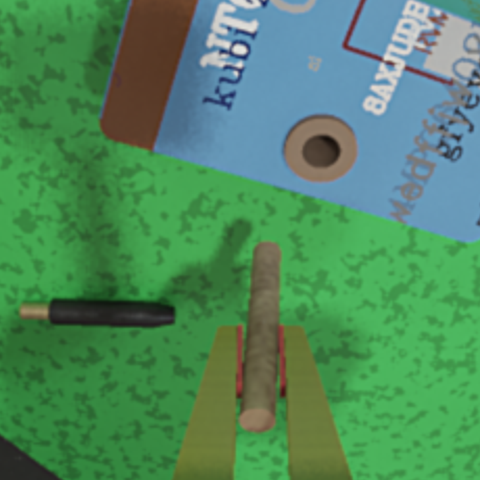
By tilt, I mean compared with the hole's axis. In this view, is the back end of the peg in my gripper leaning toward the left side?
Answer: Yes
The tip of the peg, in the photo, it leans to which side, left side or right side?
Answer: right
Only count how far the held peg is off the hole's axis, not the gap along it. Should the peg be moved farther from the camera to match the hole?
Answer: No
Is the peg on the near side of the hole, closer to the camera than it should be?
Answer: No
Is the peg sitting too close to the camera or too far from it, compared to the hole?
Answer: Too far
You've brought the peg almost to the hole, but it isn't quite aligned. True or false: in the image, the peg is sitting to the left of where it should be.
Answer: True
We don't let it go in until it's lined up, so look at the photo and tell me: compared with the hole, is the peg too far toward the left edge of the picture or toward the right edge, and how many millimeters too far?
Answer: Toward the left edge, 14.5 mm
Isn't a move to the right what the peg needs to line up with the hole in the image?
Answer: Yes
